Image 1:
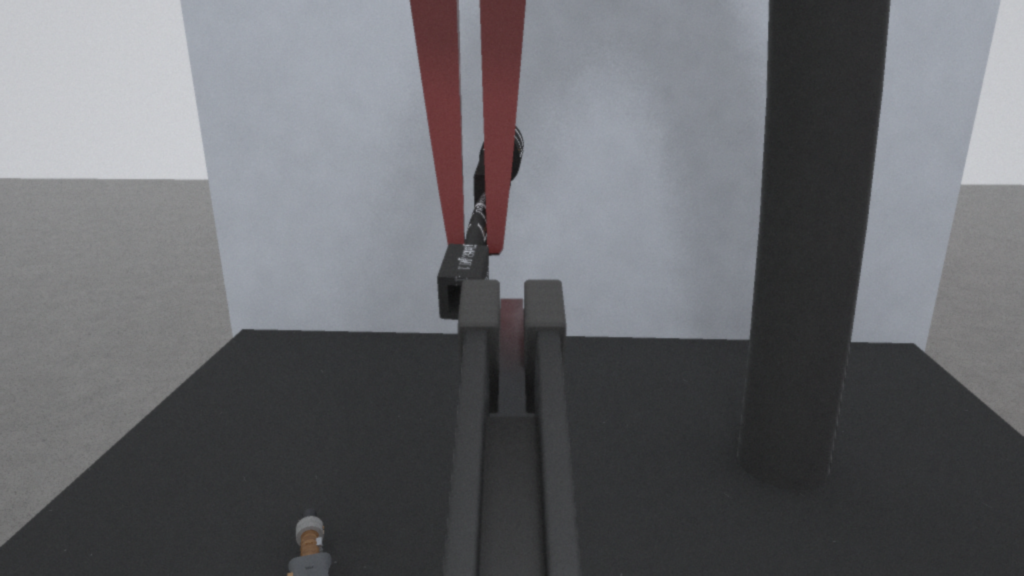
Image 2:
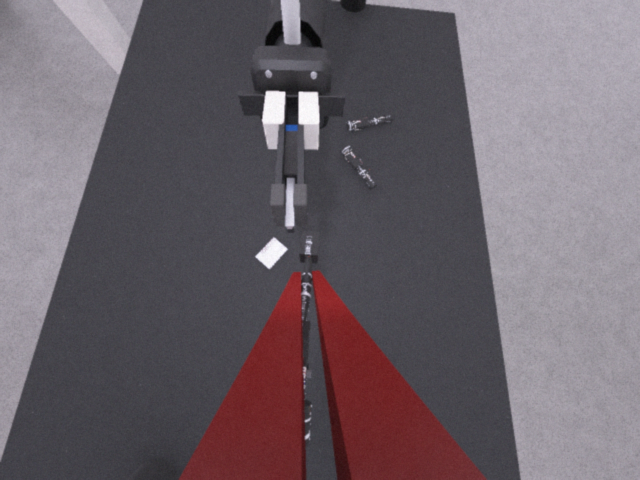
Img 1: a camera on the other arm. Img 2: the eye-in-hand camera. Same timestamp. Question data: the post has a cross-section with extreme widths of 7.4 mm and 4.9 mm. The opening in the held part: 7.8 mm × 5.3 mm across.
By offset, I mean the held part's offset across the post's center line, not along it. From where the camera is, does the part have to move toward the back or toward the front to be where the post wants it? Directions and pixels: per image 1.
front
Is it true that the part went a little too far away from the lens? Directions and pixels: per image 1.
Yes
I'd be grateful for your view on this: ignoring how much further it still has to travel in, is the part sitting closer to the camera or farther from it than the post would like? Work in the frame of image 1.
farther
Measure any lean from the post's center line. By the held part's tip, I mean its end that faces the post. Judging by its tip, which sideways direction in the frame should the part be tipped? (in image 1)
Right
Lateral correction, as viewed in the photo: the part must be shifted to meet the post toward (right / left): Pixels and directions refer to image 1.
Right
